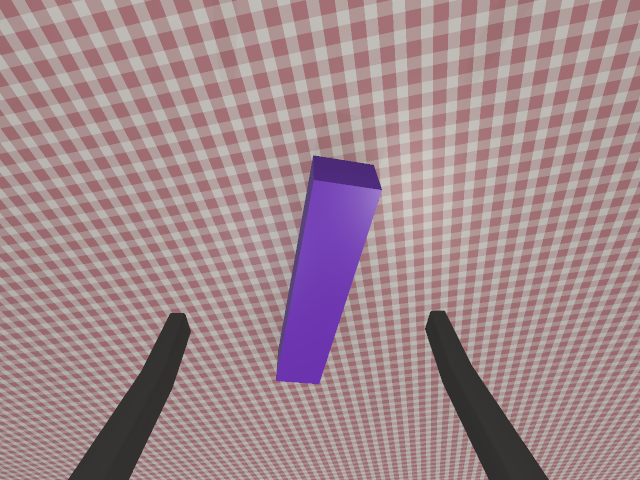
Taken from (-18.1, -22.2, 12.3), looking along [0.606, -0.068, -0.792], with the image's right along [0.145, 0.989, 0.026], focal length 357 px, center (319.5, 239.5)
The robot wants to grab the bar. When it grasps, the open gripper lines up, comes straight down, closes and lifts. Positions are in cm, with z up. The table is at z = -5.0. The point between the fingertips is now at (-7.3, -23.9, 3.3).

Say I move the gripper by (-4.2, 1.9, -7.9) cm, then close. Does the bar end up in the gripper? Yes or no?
No
